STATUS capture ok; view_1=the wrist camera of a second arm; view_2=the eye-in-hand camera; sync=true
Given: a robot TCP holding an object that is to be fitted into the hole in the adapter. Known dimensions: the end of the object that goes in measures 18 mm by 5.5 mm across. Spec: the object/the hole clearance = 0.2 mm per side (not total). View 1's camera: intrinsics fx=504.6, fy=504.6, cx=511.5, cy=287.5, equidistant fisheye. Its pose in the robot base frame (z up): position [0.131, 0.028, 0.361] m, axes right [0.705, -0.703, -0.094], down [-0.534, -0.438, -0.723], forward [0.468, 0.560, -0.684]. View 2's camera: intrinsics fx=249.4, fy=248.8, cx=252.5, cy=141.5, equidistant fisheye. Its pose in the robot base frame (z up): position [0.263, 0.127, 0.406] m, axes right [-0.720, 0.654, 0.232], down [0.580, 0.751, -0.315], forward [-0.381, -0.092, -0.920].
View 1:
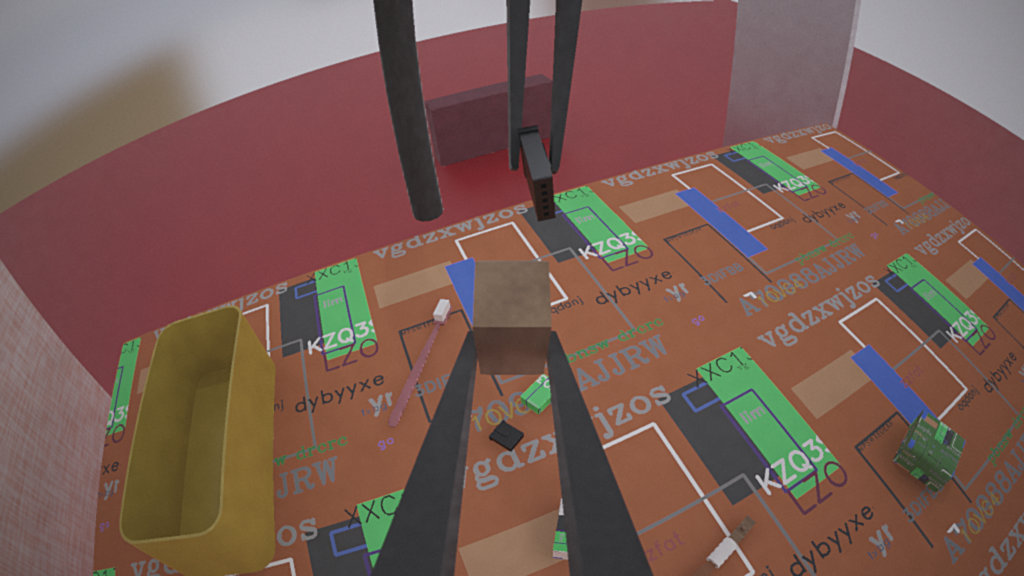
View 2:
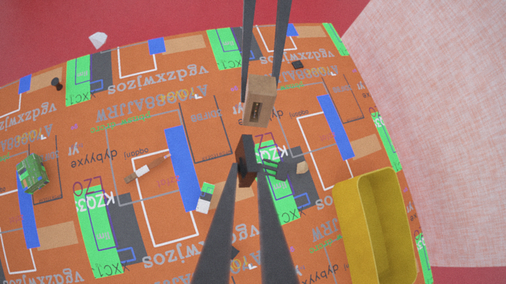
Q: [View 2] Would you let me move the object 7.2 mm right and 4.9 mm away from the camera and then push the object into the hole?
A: Not yet. Swing the object's tail end 9 deg left and 5 deg toward the camera, pivoting on its leading end. Roll it 6 deg counterclockwise, as seen from its tail end. Then make that move, and guide it straight in.
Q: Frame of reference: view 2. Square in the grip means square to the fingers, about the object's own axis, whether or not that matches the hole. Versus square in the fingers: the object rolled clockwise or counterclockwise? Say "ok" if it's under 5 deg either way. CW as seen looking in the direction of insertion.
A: Clockwise
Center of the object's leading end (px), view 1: (545, 200)
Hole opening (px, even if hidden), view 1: (518, 292)
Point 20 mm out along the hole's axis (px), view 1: (517, 230)
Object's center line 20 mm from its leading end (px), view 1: (531, 154)
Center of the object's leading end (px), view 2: (242, 143)
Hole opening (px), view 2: (255, 112)
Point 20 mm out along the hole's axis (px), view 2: (255, 138)
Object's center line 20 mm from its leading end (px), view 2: (248, 176)
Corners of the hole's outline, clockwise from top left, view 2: (253, 101), (262, 102), (257, 122), (249, 121)
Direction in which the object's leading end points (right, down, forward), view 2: [-0.16, -0.84, 0.52]
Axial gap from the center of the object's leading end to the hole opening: 27.5 mm
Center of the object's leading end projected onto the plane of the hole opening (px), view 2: (244, 107)
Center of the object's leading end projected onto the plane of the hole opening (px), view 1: (548, 285)
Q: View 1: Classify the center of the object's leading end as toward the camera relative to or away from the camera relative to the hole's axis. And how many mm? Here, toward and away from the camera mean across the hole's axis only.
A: Toward, 3.6 mm
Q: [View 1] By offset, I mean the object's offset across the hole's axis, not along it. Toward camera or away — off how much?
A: 3.6 mm toward the camera.
